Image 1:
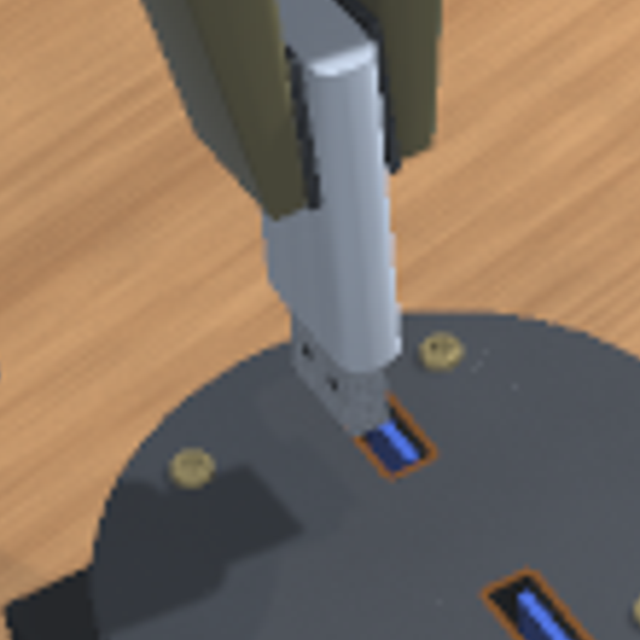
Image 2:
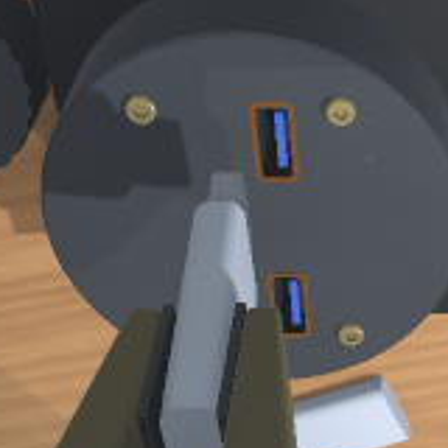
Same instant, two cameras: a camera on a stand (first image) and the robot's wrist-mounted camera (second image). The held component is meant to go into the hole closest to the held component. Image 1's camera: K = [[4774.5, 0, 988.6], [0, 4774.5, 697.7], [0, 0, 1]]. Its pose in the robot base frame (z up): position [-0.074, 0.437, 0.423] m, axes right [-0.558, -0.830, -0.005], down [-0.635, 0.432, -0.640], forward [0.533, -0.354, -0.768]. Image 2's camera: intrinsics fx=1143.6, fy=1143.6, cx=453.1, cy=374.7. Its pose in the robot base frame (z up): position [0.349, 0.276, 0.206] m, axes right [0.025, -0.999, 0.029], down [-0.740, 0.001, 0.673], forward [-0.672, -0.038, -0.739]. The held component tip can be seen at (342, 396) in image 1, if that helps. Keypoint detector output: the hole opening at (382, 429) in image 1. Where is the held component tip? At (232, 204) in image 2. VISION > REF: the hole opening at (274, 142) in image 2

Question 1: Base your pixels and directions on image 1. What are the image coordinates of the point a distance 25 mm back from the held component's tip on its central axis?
(325, 224)
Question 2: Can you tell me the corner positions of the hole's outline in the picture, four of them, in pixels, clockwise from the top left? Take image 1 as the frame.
(333, 403), (374, 384), (432, 455), (391, 475)
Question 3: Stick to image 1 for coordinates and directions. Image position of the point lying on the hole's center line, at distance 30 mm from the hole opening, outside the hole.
(352, 229)
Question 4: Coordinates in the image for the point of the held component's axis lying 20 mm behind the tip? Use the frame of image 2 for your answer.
(222, 287)
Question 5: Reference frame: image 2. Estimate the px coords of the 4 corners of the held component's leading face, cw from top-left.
(212, 171), (242, 170), (252, 236), (223, 237)
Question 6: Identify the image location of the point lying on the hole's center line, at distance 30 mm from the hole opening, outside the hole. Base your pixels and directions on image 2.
(255, 256)
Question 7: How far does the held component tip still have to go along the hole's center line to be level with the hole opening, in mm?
12 mm
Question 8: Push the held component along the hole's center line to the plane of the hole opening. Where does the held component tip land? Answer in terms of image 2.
(241, 163)
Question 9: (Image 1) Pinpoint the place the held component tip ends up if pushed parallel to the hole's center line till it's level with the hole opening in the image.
(354, 472)
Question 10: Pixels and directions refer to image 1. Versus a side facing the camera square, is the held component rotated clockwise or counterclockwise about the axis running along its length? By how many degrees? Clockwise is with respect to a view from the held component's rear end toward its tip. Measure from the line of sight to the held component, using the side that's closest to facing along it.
26 degrees counterclockwise
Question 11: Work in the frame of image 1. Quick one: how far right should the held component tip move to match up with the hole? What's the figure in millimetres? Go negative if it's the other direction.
4
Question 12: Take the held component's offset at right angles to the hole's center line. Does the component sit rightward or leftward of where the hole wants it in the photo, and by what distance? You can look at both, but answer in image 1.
Leftward, 4 mm
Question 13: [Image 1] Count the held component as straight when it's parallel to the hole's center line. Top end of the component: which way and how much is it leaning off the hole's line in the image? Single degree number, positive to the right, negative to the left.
2°
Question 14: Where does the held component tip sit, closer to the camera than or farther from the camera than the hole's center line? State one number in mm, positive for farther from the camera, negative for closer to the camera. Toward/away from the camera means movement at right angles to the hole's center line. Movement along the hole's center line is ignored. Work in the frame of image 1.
-6
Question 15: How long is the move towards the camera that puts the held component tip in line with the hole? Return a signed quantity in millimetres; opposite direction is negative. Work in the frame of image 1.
-6
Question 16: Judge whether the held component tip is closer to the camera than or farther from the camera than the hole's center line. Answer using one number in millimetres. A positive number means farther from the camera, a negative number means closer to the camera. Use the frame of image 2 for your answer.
5
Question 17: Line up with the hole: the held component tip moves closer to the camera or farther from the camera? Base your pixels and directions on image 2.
Closer
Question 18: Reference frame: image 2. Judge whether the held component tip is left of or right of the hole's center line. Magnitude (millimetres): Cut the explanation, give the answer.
5 mm left
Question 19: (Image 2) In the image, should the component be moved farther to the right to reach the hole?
Yes
